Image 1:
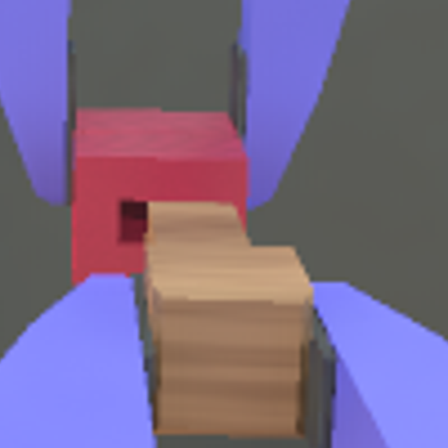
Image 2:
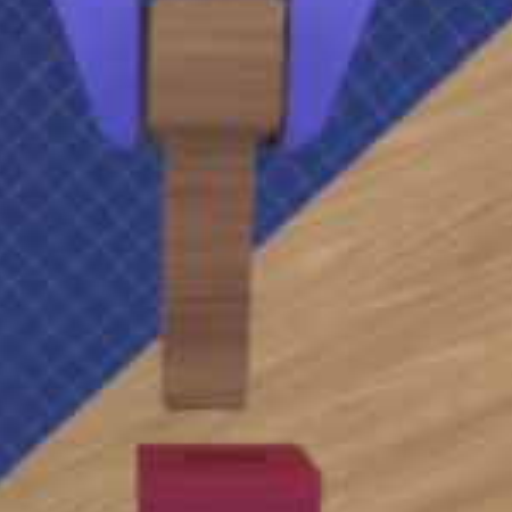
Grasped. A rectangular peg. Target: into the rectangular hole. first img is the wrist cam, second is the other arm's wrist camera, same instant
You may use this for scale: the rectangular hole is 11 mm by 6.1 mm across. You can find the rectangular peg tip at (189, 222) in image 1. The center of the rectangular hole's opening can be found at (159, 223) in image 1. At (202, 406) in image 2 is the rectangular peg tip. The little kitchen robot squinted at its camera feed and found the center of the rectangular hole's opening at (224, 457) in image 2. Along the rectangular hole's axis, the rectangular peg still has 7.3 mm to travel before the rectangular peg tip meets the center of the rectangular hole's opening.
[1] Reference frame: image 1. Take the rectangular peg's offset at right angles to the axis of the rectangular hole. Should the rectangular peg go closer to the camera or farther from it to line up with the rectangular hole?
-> Farther
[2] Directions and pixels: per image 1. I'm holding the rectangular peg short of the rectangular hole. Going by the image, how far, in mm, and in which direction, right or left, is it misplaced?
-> 4 mm, right
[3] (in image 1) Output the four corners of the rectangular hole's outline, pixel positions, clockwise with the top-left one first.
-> (118, 200), (202, 202), (200, 246), (117, 244)
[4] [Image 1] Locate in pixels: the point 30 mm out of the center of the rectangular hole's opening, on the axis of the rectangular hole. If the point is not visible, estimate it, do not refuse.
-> (175, 301)
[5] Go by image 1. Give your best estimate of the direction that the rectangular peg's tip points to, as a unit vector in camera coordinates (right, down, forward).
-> [0.05, -0.22, 0.98]
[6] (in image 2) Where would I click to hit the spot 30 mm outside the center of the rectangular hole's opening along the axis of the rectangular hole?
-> (229, 226)
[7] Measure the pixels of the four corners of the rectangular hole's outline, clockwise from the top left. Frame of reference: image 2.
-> (180, 452), (262, 452), (269, 463), (184, 463)
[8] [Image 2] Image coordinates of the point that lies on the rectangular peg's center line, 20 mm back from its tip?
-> (206, 248)
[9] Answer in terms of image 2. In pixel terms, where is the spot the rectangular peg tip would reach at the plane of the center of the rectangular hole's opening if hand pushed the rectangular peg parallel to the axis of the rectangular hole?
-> (201, 462)
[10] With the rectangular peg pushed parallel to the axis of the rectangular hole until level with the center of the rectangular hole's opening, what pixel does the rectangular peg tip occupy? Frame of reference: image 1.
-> (184, 206)
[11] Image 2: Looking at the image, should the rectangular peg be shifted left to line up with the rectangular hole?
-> No
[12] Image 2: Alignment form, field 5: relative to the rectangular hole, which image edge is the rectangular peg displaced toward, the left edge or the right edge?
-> Left edge
